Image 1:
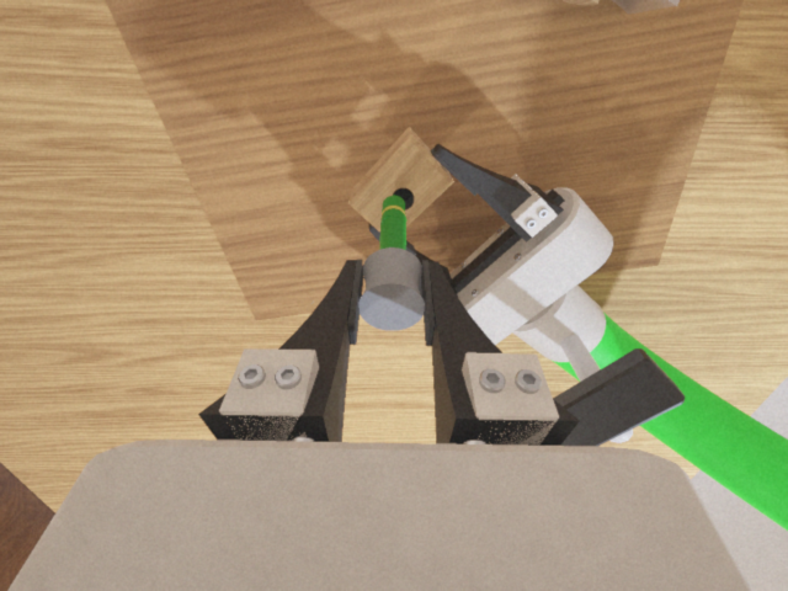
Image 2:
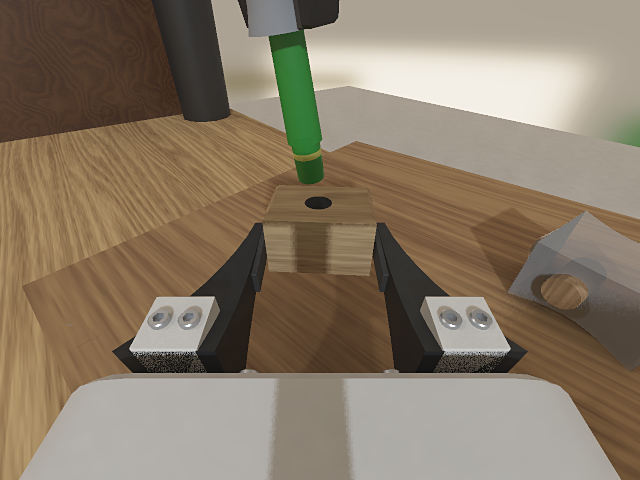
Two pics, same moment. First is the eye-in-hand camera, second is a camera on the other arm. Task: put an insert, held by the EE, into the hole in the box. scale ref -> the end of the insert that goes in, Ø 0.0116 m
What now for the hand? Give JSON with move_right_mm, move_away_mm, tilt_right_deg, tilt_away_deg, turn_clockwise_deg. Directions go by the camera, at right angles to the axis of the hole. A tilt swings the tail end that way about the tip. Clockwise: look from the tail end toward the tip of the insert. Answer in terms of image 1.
{"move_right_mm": 4.9, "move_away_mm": 0.5, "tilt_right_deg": 1, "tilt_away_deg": -10, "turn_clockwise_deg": 0}
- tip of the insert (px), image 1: (393, 205)
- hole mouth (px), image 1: (402, 199)
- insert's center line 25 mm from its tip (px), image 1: (393, 232)
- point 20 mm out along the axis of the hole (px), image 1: (403, 212)
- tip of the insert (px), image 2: (311, 177)
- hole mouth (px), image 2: (318, 202)
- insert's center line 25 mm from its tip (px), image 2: (301, 119)
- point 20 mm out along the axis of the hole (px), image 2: (318, 158)
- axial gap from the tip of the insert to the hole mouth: 10.2 mm
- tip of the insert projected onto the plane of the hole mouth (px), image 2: (311, 198)
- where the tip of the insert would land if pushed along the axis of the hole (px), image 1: (393, 198)

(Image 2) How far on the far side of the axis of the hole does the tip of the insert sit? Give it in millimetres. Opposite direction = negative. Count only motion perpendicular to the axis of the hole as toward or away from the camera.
3.9

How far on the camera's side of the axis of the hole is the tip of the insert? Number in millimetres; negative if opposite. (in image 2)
-3.9
